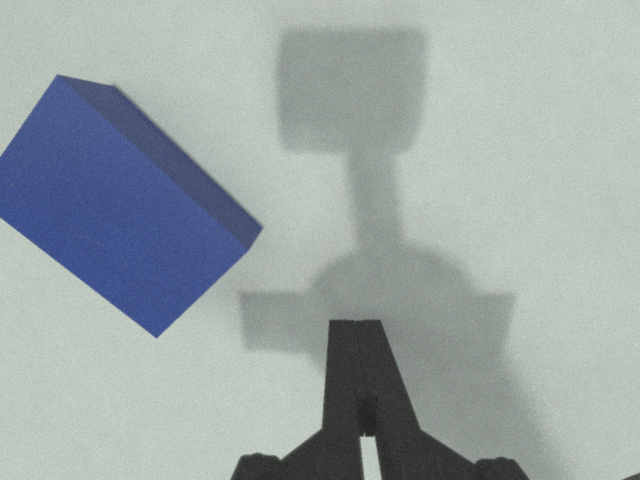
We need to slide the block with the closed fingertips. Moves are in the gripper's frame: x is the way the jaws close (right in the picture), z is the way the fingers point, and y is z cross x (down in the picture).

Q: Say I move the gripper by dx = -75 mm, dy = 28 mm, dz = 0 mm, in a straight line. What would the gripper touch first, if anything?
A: Nothing
